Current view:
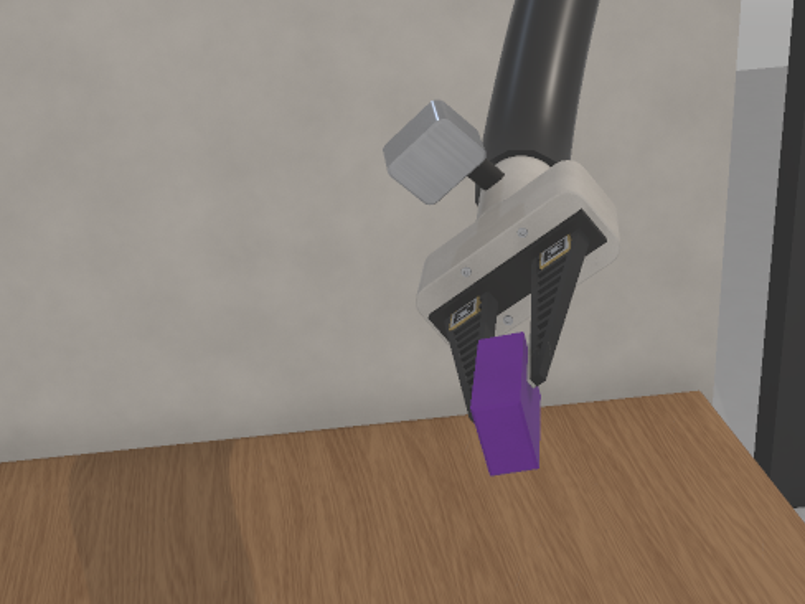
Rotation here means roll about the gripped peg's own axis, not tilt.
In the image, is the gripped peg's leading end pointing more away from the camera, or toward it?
Toward

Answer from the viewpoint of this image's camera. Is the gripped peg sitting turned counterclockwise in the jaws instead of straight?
No
